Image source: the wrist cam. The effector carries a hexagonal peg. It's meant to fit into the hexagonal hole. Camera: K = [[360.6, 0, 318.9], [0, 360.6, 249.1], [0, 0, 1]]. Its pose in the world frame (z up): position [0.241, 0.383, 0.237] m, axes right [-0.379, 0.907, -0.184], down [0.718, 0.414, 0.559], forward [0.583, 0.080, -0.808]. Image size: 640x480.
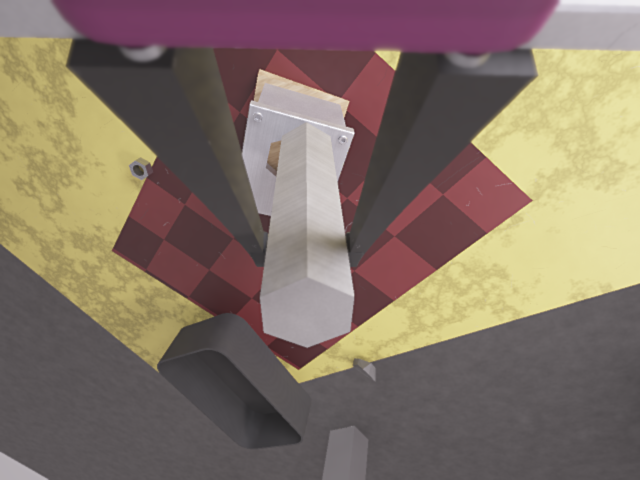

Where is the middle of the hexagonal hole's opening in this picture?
[291, 161]
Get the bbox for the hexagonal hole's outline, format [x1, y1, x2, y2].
[266, 136, 316, 184]
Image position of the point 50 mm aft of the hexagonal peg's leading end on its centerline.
[306, 189]
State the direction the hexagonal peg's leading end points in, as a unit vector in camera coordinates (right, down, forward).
[-0.03, -0.62, 0.79]
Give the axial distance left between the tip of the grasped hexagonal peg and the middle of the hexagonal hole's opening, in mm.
0 mm
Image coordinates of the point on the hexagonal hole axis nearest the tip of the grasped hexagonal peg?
[291, 161]
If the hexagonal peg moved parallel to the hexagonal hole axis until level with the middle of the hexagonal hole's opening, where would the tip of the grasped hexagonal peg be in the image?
[306, 149]
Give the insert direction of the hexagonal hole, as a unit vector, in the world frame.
[0.03, -0.22, -0.98]
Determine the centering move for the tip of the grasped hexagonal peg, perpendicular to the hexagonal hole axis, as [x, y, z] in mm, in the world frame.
[10.9, -5.6, 1.5]
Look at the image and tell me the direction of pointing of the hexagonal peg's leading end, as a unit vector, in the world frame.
[0.03, -0.22, -0.97]
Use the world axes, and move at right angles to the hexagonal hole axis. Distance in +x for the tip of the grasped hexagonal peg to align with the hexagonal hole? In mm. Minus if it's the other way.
11
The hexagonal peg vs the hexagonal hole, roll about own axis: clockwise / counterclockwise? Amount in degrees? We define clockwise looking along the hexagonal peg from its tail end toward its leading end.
counterclockwise, 15°
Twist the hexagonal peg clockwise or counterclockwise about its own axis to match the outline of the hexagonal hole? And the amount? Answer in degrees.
clockwise, 15°
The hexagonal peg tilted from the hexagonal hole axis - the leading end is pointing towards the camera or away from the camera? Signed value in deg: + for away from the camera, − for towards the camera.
0
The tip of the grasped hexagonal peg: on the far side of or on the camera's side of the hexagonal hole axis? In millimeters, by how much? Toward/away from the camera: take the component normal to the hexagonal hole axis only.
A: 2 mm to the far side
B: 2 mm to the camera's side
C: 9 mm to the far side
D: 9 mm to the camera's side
D
